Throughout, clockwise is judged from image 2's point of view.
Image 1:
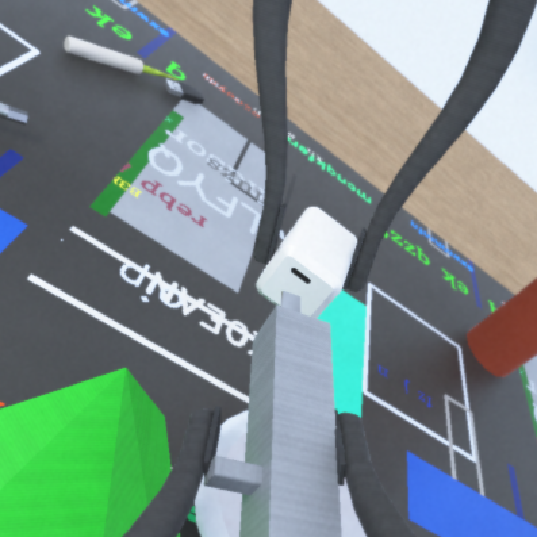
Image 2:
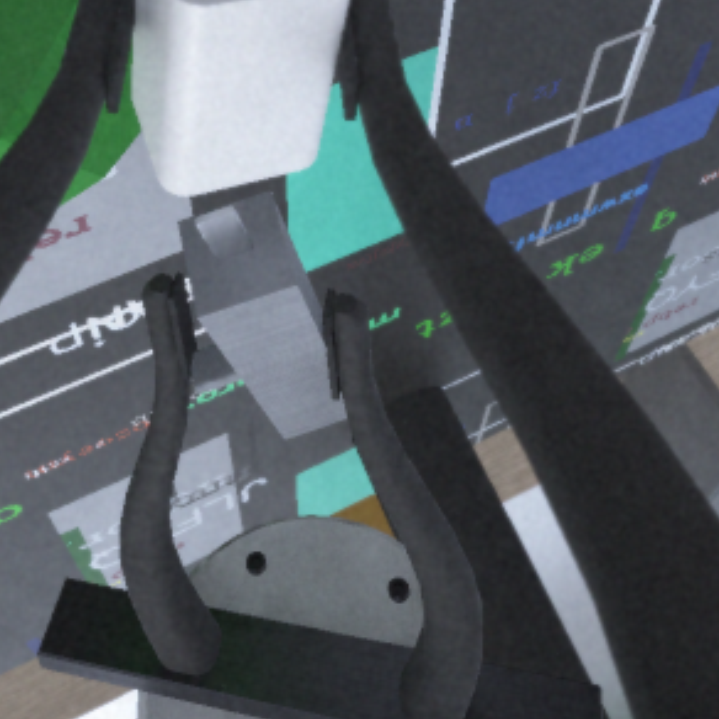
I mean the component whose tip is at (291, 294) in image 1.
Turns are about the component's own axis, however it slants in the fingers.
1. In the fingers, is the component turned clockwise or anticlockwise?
anticlockwise

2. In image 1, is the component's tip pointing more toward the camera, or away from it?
away
